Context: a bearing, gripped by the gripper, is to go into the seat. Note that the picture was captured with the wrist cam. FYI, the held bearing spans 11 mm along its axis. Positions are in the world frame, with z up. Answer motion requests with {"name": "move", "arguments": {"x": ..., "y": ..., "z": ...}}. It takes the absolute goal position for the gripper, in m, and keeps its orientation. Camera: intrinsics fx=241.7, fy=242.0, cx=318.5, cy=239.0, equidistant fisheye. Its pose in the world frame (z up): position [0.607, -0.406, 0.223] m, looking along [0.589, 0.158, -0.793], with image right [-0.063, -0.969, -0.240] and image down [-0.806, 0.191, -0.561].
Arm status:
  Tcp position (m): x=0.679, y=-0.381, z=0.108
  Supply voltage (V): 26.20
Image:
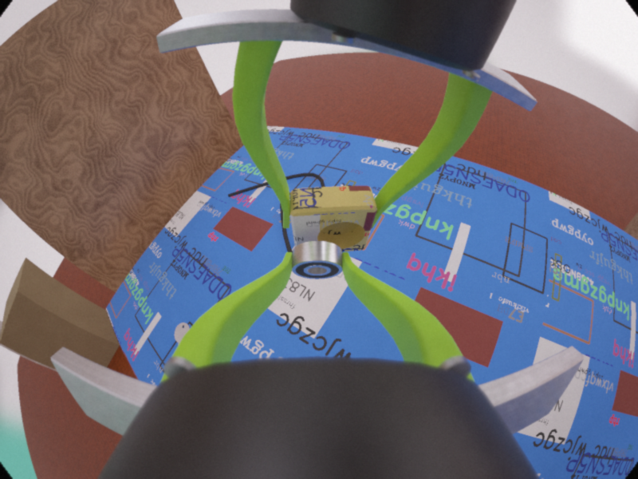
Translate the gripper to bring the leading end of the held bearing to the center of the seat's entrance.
{"name": "move", "arguments": {"x": 0.688, "y": -0.396, "z": 0.106}}
